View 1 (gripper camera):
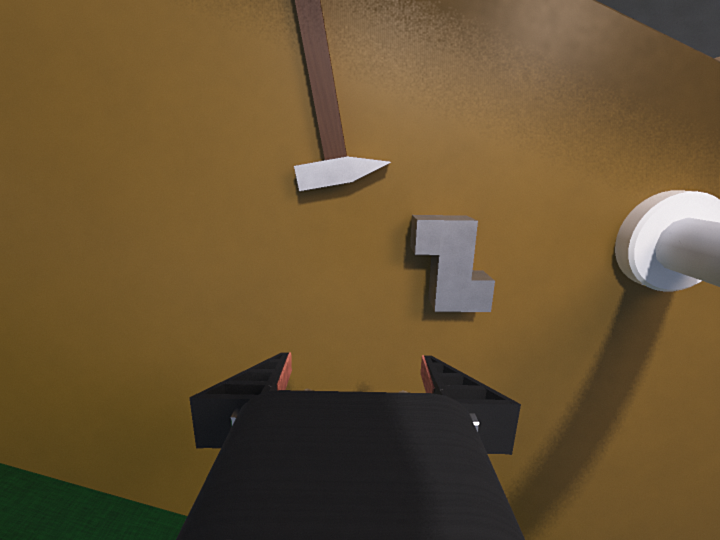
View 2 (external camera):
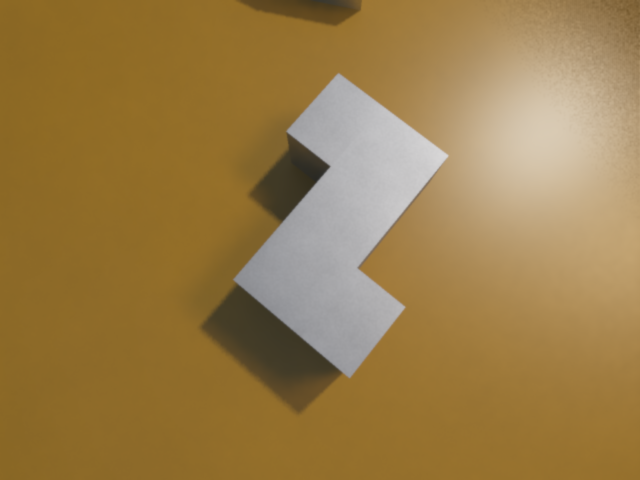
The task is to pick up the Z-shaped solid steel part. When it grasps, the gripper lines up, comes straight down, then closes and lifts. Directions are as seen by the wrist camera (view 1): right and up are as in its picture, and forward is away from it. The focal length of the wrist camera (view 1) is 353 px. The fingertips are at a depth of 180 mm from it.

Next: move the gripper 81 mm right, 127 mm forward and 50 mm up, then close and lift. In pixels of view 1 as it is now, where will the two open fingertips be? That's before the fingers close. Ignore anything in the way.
[413, 266] and [488, 267]

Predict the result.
It's held firmly, and lifts cleanly.

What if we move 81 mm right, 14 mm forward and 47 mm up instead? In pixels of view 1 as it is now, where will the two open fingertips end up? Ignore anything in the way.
[443, 268] and [563, 271]

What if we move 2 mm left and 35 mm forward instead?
[299, 346] and [408, 349]

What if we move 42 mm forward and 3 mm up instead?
[304, 340] and [409, 342]

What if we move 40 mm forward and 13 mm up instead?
[303, 323] and [409, 325]

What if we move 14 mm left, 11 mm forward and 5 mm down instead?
[270, 365] and [392, 367]

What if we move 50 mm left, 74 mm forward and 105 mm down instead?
[241, 480] and [333, 482]

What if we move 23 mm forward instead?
[299, 351] and [414, 353]

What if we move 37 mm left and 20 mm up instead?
[218, 322] and [347, 325]
